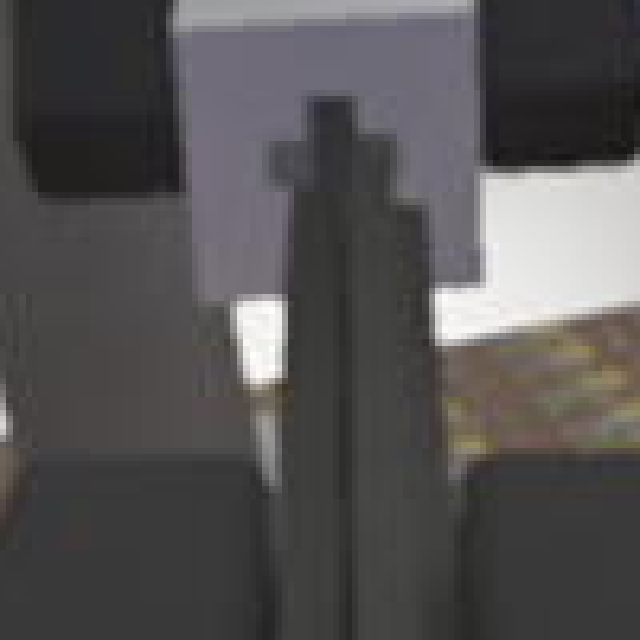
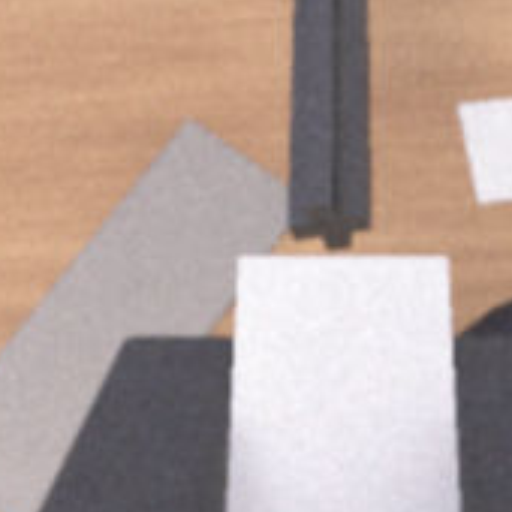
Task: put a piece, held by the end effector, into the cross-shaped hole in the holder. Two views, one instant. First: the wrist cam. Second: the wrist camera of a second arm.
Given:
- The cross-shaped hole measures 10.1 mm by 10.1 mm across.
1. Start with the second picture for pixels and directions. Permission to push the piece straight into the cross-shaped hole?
Not yet. Twist the piece 15° counterclockwise, as seen from its rear end. Move the piece 1.6 mm right. Then guide it straight in.

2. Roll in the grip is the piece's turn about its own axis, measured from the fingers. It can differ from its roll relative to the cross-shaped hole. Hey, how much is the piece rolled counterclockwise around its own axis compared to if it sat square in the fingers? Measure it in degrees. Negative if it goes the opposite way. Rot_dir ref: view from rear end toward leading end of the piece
-12
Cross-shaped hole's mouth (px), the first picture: (333, 161)
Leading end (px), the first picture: (356, 215)
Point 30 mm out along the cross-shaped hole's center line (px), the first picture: (333, 328)
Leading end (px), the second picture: (329, 228)
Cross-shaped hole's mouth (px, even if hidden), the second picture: (343, 310)
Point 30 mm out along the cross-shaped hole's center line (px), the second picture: (343, 101)
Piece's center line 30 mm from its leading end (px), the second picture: (331, 34)
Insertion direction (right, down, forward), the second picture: [0.00, 0.87, -0.48]
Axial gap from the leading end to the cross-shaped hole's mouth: 11.0 mm
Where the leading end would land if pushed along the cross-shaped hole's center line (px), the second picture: (329, 309)
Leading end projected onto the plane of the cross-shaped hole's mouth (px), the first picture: (355, 160)
